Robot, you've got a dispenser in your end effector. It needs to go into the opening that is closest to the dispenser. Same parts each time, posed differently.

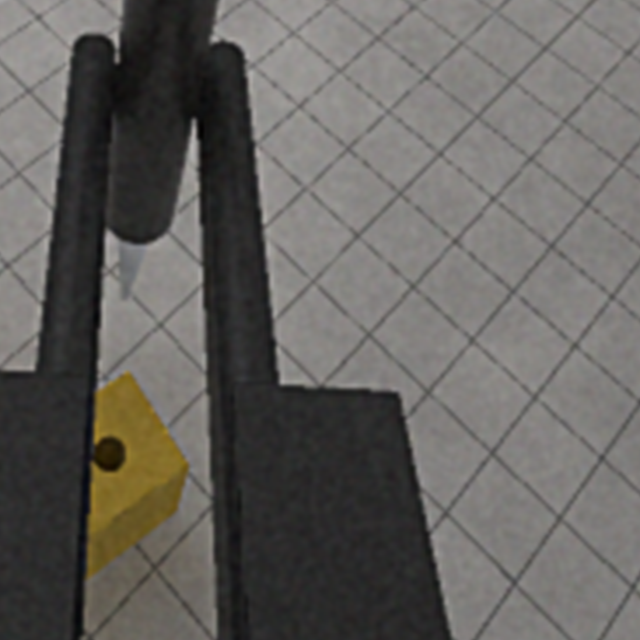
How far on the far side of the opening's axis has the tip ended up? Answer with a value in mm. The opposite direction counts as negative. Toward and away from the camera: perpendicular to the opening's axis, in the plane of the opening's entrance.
6.8

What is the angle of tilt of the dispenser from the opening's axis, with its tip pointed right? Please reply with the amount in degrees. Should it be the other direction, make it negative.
-1

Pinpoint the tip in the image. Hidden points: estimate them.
(124, 297)

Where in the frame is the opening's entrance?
(109, 454)

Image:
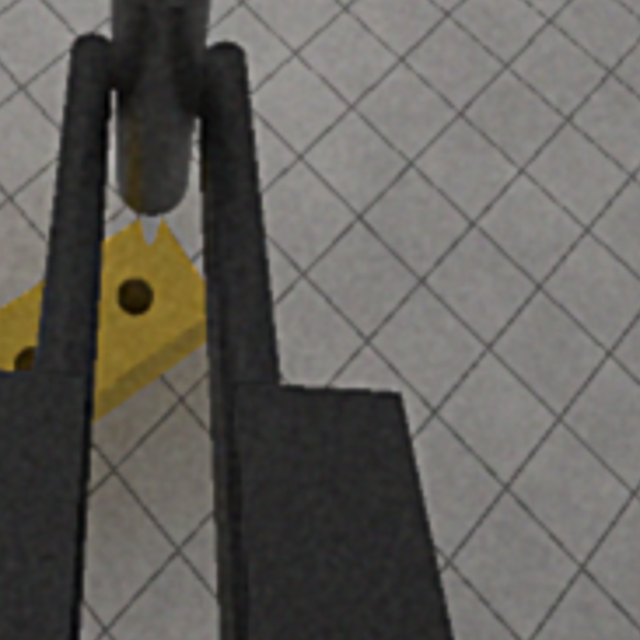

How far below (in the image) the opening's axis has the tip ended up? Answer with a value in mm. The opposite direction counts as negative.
-5.4

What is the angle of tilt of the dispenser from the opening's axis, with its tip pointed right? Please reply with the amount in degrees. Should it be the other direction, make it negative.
3

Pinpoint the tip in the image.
(149, 240)

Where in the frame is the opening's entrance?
(135, 296)
